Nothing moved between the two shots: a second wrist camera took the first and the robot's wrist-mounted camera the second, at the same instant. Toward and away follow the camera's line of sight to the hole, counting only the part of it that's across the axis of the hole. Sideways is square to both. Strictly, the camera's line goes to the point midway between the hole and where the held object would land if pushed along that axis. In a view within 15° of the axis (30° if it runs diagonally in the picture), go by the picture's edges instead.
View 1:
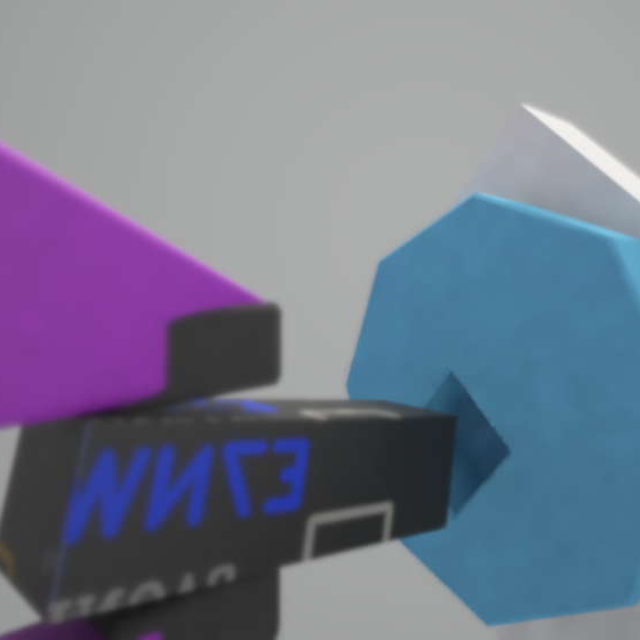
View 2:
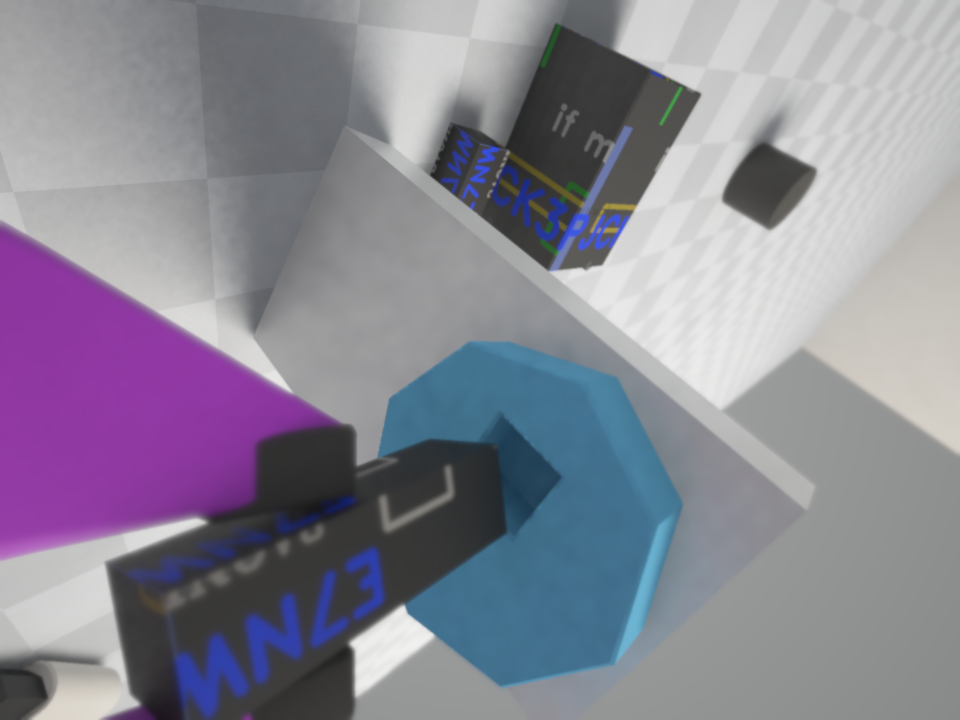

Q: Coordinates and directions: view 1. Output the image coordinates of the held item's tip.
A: x=412, y=459
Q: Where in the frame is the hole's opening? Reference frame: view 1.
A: x=450, y=442
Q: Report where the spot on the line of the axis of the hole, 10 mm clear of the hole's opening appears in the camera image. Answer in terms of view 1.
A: x=396, y=456
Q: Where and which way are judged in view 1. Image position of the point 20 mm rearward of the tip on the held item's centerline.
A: x=276, y=472
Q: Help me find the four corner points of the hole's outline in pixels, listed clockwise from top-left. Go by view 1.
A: x=449, y=370, x=508, y=452, x=452, y=516, x=401, y=433
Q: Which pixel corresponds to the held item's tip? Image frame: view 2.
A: x=466, y=483
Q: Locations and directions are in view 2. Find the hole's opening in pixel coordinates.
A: x=505, y=476
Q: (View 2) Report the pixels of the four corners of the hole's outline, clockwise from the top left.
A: x=500, y=415, x=560, y=477, x=511, y=537, x=458, y=474
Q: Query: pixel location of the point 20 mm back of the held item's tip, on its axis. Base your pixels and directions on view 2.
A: x=353, y=542
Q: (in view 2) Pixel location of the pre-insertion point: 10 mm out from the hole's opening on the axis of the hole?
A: x=465, y=490
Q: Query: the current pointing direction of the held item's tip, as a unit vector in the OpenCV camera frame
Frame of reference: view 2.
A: [0.61, -0.14, 0.78]
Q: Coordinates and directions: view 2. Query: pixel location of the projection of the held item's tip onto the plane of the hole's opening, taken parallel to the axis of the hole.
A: x=499, y=472
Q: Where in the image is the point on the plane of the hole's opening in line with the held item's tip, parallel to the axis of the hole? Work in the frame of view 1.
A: x=456, y=447
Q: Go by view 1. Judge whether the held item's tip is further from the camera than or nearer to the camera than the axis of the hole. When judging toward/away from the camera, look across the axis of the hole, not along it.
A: Nearer
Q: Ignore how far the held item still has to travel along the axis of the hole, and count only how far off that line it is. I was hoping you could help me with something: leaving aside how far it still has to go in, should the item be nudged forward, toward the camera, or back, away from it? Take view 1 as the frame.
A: back
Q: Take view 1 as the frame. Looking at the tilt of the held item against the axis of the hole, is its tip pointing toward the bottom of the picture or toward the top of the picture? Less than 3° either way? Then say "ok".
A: Down
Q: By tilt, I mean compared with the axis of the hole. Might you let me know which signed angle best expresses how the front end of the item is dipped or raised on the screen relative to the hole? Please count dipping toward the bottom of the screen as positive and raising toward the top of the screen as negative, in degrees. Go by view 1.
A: +5.8°
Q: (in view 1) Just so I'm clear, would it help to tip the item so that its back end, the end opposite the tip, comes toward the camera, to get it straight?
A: No
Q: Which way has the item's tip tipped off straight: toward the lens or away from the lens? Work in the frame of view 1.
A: Away from the lens, by 4.8°.
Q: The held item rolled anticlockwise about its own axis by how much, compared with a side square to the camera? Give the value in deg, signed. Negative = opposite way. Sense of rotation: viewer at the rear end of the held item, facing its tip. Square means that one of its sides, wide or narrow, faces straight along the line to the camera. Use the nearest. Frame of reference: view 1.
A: -15.5
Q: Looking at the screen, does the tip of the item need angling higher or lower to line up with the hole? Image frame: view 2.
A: Lower
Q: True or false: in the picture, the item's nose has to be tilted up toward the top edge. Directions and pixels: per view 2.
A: False
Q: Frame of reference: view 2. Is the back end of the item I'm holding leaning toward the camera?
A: No.
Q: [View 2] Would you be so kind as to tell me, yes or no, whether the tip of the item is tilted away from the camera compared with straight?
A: No
